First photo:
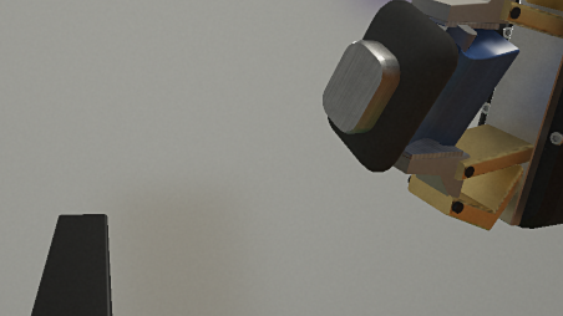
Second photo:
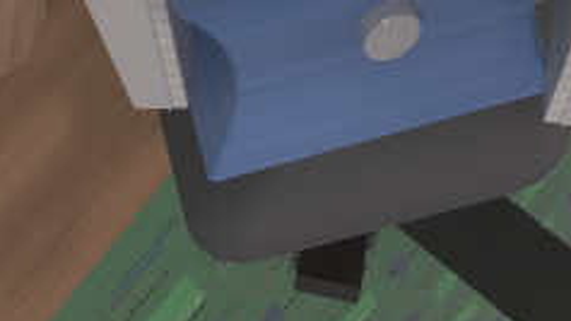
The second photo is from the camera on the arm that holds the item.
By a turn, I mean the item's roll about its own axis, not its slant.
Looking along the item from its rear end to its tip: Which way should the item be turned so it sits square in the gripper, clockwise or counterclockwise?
clockwise
